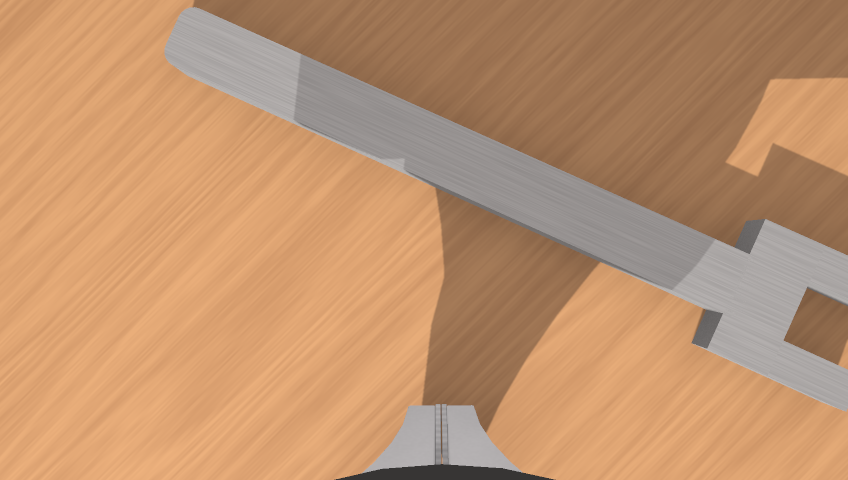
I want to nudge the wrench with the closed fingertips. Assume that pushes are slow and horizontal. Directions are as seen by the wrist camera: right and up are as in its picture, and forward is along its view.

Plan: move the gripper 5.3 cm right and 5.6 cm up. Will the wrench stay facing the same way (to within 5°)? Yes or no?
No

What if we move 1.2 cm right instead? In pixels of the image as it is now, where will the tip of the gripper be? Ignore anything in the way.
(493, 437)
